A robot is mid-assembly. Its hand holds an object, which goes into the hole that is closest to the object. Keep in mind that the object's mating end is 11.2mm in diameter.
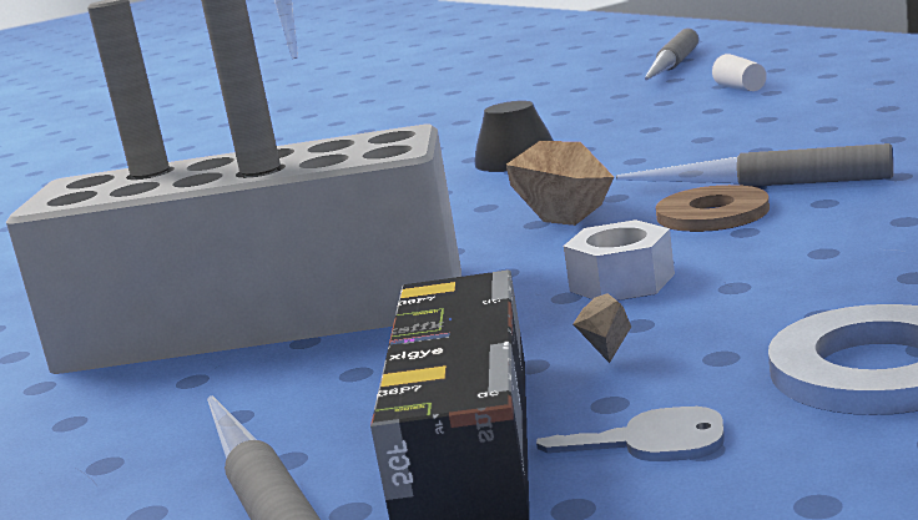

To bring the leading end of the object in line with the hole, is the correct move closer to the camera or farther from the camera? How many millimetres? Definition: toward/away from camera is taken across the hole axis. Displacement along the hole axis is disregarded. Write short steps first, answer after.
Leading end at (295, 58), hole at (323, 161)
Gap along the axis ≈ 36.6 mm
Pushed straight in, it lands at (316, 166)
Its miss has a component of 3.8 px closer to the camera
Scale that way ≈ 0.66 px/mm
Offset = 3.8 / 0.66 = 5.8 mm
So: 5.8 mm farther

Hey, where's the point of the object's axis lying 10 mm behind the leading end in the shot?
(288, 27)

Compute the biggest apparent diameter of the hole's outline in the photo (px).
51

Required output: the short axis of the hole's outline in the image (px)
11

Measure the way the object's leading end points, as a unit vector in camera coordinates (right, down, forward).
[0.15, 0.93, 0.34]

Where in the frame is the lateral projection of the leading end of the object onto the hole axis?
(302, 54)

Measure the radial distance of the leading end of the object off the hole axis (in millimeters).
6.2
